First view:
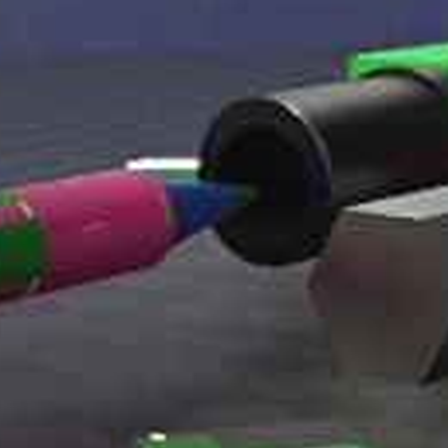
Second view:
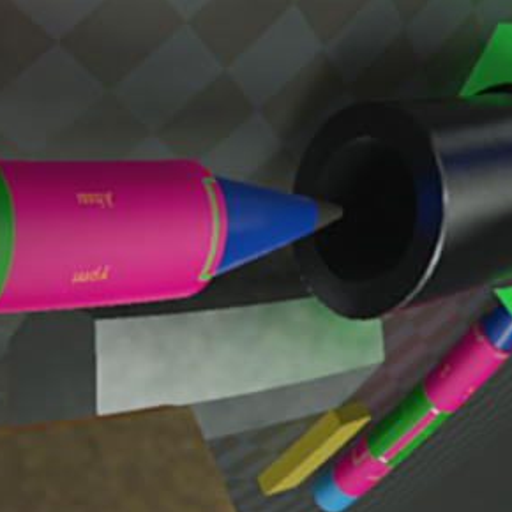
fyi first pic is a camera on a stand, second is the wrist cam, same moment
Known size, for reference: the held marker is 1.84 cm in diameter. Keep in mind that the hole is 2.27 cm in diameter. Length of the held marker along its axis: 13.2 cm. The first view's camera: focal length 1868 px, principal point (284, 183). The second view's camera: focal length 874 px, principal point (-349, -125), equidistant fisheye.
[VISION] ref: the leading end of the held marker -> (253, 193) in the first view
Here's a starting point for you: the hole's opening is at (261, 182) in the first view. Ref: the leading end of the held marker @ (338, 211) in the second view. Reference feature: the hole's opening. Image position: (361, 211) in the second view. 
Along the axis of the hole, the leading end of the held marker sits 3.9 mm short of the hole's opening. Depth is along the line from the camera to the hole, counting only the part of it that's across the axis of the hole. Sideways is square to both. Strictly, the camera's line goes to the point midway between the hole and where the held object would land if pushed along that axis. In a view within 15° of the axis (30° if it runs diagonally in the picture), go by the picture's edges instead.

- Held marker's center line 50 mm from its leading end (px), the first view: (70, 232)
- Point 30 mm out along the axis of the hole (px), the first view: (159, 204)
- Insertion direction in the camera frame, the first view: [0.61, -0.13, 0.78]
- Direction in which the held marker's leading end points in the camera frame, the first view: [0.62, -0.13, 0.78]
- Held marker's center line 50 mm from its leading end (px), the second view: (79, 233)
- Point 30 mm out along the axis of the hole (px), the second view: (227, 228)
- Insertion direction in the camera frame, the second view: [0.99, 0.12, 0.06]
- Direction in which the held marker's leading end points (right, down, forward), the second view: [0.99, 0.12, 0.06]
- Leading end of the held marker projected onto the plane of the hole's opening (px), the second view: (353, 209)
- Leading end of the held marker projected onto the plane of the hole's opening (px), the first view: (266, 190)
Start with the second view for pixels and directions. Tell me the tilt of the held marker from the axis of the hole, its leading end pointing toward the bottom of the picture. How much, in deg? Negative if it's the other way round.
0
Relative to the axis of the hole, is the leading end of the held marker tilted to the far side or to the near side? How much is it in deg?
0°
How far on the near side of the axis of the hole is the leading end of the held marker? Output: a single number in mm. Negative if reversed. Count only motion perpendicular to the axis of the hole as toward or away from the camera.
-2
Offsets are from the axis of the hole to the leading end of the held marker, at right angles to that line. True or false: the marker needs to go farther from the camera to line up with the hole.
False
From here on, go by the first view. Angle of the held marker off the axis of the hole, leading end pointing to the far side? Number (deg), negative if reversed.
0
